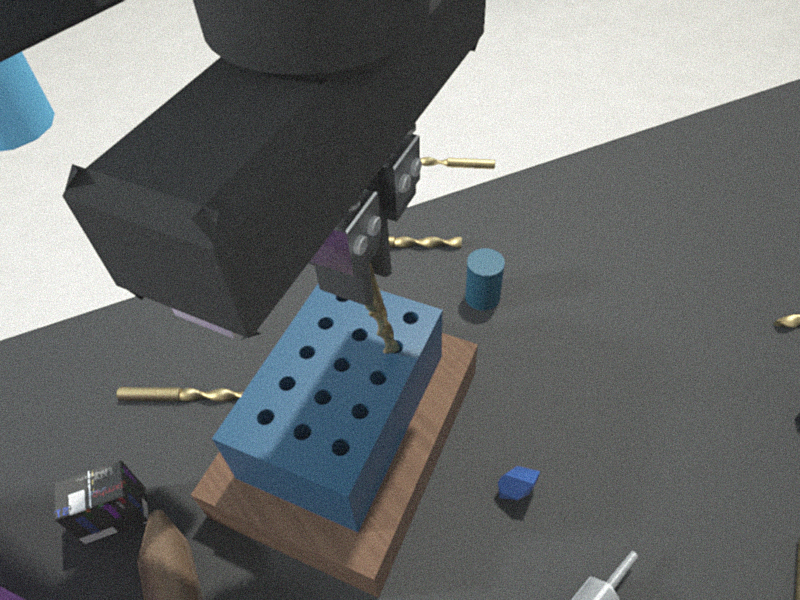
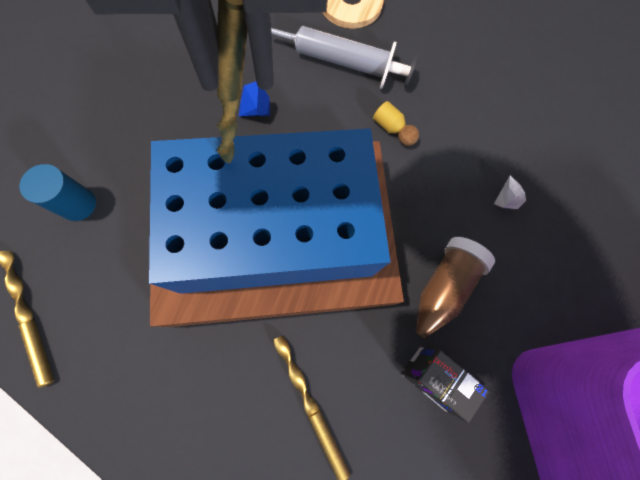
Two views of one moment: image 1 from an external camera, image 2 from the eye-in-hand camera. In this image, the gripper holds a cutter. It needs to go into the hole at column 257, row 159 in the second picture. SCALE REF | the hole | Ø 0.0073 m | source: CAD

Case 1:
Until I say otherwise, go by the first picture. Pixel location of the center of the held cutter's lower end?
(391, 349)
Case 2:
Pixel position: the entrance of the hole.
(378, 377)
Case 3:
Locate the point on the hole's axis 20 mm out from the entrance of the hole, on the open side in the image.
(374, 350)
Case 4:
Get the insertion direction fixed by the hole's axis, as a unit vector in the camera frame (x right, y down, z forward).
[0.04, 0.64, 0.77]
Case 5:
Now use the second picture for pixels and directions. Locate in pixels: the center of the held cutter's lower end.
(225, 156)
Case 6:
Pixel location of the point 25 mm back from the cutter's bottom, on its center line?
(227, 123)
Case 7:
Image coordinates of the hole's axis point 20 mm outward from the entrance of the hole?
(251, 134)
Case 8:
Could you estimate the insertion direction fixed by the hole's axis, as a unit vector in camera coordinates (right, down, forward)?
[-0.06, 0.25, 0.97]
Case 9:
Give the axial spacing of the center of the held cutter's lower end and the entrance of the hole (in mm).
4
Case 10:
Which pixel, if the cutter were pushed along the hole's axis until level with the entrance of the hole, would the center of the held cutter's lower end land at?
(226, 160)
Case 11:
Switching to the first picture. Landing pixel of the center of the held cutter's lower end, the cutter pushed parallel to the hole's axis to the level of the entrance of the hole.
(391, 354)
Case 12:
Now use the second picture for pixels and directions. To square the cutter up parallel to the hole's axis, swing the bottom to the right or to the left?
Right
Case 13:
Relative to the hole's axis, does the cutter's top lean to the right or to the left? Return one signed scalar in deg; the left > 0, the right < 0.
-12
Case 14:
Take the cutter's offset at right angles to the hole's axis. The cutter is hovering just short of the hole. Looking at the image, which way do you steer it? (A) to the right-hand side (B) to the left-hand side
A
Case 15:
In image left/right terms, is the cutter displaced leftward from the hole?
Yes
